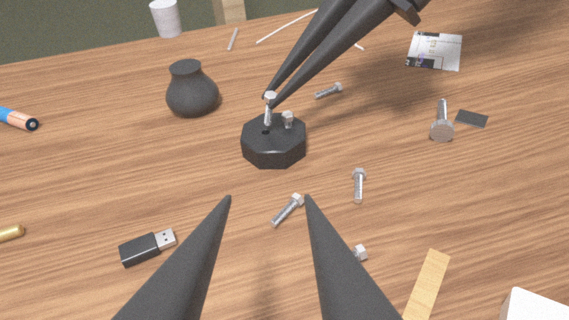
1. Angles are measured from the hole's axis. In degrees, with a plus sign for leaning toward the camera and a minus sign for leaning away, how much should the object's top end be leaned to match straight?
-6.8°
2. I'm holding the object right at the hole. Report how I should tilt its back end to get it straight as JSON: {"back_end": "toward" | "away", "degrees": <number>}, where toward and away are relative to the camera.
{"back_end": "away", "degrees": 6.8}
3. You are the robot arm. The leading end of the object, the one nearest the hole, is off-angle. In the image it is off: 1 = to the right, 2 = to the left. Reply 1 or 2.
2
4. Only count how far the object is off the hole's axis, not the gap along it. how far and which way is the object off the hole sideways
2.4 mm right
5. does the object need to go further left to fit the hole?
yes
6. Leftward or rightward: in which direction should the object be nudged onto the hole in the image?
Leftward
